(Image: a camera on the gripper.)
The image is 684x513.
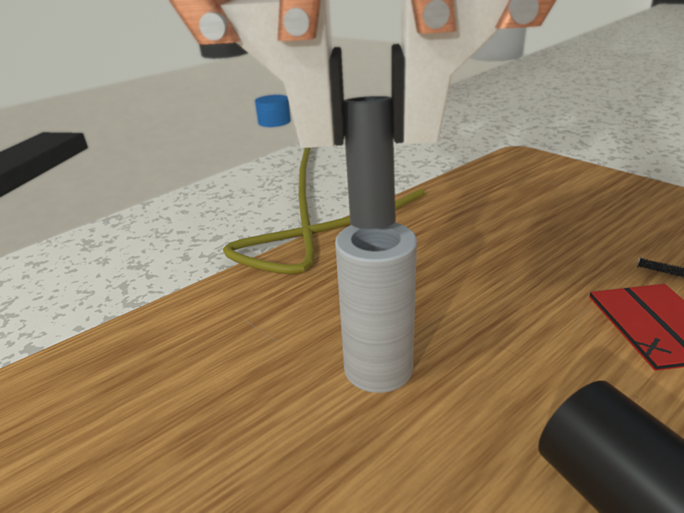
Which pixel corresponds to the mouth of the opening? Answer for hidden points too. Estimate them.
(375,238)
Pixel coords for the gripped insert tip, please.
(372,221)
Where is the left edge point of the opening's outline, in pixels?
(350,239)
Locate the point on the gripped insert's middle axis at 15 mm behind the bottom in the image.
(369,156)
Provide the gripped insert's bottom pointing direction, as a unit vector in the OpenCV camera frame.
[0.07, 0.91, 0.40]
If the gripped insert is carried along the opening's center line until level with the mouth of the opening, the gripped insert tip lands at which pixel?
(373,230)
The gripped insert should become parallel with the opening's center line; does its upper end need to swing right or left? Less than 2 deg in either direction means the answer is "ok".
ok
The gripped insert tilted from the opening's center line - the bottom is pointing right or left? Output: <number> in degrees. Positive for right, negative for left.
1.2
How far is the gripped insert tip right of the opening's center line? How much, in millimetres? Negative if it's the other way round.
-1
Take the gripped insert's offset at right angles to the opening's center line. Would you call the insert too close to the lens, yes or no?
No
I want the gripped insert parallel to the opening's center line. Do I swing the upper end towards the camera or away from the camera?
towards
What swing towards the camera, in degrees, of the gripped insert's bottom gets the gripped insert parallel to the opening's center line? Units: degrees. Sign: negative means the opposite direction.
-8.3
